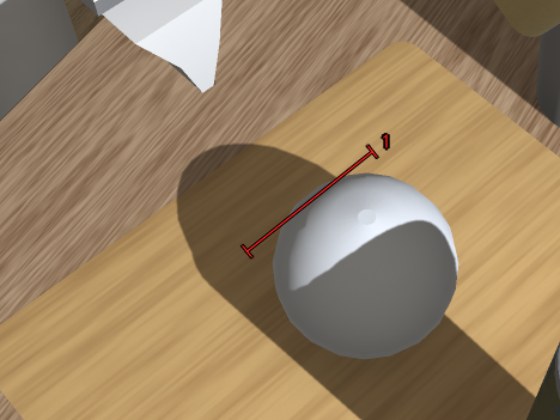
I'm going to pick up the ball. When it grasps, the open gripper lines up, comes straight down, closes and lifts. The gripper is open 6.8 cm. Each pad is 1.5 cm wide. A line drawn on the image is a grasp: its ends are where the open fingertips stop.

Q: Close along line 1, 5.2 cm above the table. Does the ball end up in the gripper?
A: No.
